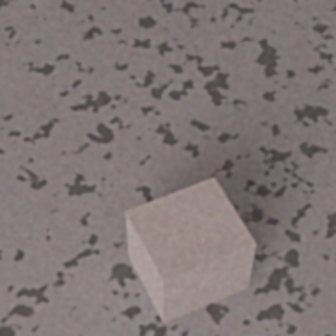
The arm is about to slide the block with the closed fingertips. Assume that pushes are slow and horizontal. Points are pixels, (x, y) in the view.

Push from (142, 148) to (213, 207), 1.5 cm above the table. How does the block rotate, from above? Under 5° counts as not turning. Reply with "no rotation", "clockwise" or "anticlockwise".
clockwise
